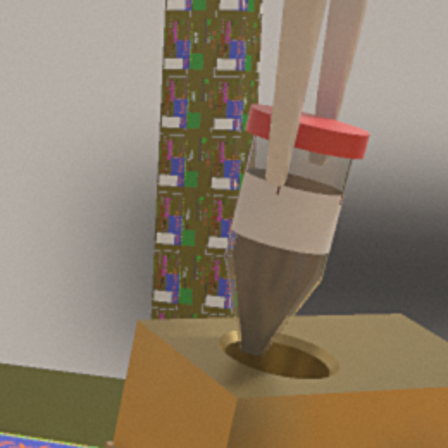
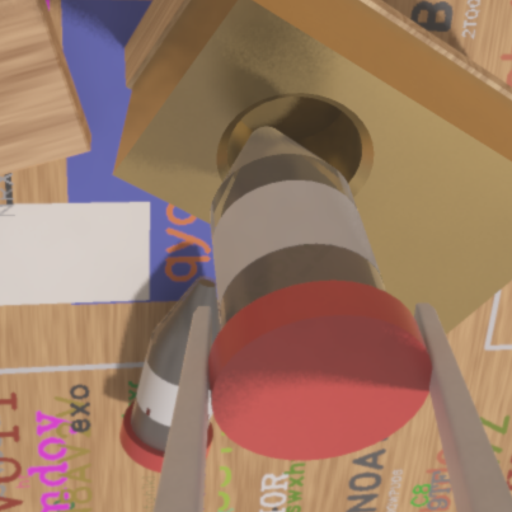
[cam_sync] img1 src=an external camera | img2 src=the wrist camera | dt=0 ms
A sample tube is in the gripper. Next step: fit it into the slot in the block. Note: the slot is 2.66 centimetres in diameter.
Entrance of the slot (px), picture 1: [279, 353]
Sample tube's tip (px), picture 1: [251, 351]
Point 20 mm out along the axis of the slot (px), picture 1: [296, 278]
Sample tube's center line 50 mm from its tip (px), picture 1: [301, 155]
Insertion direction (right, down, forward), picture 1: [-0.18, 0.94, 0.28]
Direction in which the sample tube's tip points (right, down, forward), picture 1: [-0.22, 0.96, 0.19]
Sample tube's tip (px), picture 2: [265, 139]
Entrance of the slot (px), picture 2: [295, 160]
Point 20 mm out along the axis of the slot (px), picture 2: [300, 228]
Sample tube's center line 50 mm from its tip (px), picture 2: [311, 341]
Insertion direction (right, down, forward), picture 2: [0.00, -0.58, 0.81]
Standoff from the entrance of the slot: 0.5 mm
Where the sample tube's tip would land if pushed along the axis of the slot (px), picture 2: [265, 138]
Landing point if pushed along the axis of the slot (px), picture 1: [251, 353]
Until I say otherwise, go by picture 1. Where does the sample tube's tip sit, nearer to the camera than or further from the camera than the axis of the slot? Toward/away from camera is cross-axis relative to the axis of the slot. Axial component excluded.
Nearer
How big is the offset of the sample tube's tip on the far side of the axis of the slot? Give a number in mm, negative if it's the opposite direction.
-4.1
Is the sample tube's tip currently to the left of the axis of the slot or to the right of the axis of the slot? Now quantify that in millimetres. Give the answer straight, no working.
Left, 6.7 mm
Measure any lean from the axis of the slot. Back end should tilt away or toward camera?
toward
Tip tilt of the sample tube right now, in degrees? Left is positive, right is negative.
+2°
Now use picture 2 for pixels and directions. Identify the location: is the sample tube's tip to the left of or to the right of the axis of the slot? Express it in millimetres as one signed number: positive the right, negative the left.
-5.5
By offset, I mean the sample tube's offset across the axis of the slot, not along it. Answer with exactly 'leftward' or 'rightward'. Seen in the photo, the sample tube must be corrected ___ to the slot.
rightward
